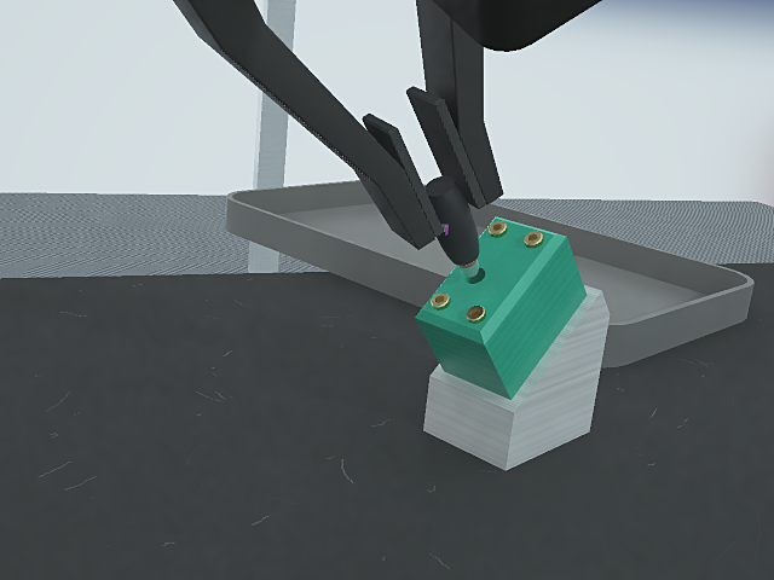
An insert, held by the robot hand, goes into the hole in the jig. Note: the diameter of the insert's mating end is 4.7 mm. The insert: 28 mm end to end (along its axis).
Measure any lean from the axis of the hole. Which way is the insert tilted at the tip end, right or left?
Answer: Left
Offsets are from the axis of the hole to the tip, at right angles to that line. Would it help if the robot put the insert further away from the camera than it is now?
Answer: Yes
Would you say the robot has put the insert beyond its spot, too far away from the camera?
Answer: No
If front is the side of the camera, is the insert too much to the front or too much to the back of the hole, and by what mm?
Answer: Too much to the front, 1 mm.
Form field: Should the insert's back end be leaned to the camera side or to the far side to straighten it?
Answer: The back end should be leaned 2.9° to the camera side.
